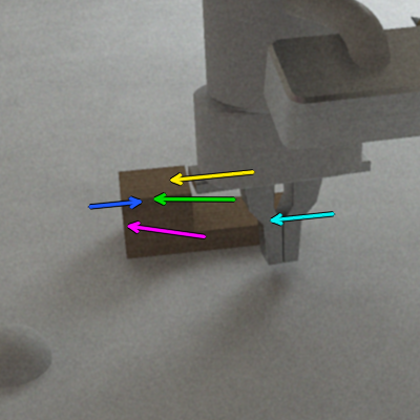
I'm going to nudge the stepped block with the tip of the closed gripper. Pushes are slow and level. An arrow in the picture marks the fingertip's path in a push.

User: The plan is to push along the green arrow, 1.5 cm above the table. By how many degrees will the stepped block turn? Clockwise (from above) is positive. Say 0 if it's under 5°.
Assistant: -22
